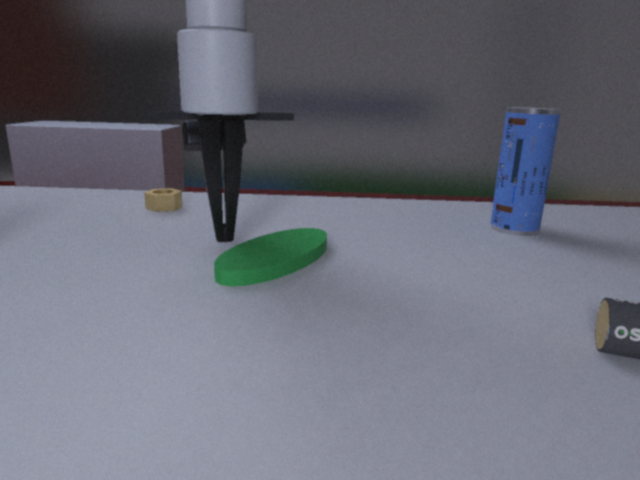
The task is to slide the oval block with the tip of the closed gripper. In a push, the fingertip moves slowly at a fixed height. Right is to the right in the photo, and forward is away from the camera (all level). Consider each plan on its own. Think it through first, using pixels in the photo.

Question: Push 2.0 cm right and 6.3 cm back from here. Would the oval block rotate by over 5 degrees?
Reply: Center of mass: (276, 253)
Path: (224, 240) to (234, 264)
Looking along the push, its line passes 4.1 cm right of the center of mass.
Pushing on the right turns it counterclockwise.
Answer: Yes.

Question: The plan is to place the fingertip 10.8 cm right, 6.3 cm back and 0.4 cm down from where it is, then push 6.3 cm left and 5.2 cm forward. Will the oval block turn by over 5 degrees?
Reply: Center of mass: (276, 253)
Path: (341, 271) to (270, 249)
Looking along the push, its line passes 0.8 cm right of the center of mass.
Pushing on the right turns it counterclockwise.
Answer: Yes.

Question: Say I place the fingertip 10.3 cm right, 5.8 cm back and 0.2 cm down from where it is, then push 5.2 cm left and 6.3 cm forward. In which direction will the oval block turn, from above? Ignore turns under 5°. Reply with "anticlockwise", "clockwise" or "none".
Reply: Center of mass: (276, 253)
Path: (334, 267) to (278, 242)
Looking along the push, its line passes 2.0 cm right of the center of mass.
Pushing on the right turns it counterclockwise.
Answer: anticlockwise

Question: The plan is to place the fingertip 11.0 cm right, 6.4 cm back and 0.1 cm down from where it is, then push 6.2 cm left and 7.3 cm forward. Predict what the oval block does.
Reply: Center of mass: (276, 253)
Path: (344, 269) to (276, 240)
Looking along the push, its line passes 2.1 cm right of the center of mass.
Pushing on the right turns it counterclockwise.
Answer: It slides, and turns counterclockwise by about 45° (seen from above).

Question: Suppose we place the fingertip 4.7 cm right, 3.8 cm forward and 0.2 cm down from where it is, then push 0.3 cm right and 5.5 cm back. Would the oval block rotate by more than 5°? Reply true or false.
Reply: Center of mass: (276, 253)
Path: (278, 232) to (276, 250)
The line of the push goes through the center of mass.
The fingertip meets that side 37° from head-on, so it slides along it, and the force ends up left of the center of mass.
That turns it clockwise.
Answer: true

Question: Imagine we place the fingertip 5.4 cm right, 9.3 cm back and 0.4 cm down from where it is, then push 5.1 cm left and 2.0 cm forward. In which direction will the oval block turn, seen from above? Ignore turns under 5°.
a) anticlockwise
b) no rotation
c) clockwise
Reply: Center of mass: (276, 253)
Path: (272, 284) to (210, 272)
Looking along the push, its line passes 6.1 cm left of the center of mass.
Pushing on the left turns it clockwise.
Answer: c

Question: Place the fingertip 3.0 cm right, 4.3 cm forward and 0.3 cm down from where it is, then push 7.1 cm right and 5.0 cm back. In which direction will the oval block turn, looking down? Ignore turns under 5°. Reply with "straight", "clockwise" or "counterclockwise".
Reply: Center of mass: (276, 253)
Path: (262, 231) to (332, 248)
Looking along the push, its line passes 4.5 cm left of the center of mass.
Pushing on the left turns it clockwise.
Answer: clockwise

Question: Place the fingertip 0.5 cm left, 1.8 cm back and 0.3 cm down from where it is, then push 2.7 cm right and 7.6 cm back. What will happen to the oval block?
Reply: Center of mass: (276, 253)
Path: (214, 249) to (229, 282)
Looking along the push, its line passes 5.0 cm right of the center of mass.
Pushing on the right turns it counterclockwise.
Answer: It slides, and turns counterclockwise by about 15° (seen from above).
